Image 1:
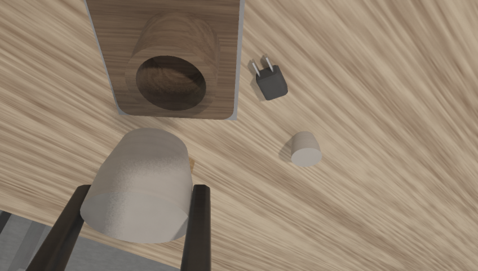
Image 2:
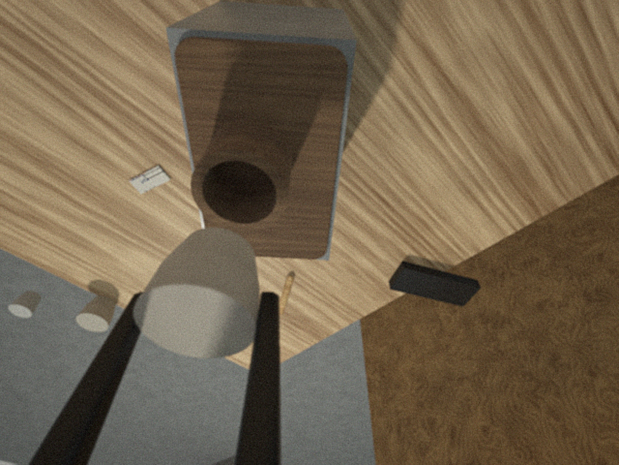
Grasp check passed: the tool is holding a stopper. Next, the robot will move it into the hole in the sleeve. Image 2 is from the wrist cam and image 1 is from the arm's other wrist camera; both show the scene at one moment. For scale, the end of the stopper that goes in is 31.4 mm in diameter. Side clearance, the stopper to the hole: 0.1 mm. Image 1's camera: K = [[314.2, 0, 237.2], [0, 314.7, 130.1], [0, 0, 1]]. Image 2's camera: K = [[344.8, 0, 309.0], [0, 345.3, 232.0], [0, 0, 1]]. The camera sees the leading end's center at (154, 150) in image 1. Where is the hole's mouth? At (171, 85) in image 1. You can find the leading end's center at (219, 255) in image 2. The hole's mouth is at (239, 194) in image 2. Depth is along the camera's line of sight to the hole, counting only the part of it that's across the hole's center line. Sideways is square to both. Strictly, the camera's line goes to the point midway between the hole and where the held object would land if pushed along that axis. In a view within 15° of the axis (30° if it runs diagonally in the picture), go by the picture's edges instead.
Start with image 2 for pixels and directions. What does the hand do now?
It's lined up and straight, so slide it straight in.
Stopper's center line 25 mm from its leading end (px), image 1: (139, 211)
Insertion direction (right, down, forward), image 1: [0.02, -0.73, 0.68]
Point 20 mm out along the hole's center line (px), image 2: (230, 223)
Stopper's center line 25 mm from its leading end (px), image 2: (199, 316)
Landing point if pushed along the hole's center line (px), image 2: (239, 194)
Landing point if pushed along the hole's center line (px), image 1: (171, 85)

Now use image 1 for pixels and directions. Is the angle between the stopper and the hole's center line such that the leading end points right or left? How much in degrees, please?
Left, 0.2°

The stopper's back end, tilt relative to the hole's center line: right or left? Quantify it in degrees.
Right, 0.2°
